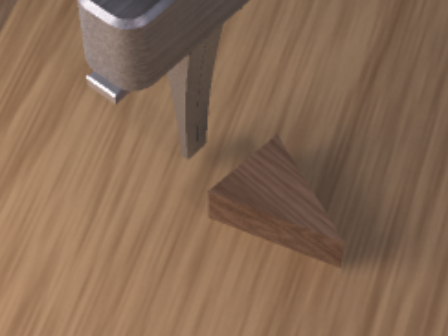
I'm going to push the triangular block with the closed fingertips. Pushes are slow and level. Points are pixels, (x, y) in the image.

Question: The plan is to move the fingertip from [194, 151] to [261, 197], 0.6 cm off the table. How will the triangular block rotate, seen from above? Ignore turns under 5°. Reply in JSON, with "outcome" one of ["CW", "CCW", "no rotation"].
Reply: {"outcome": "no rotation"}
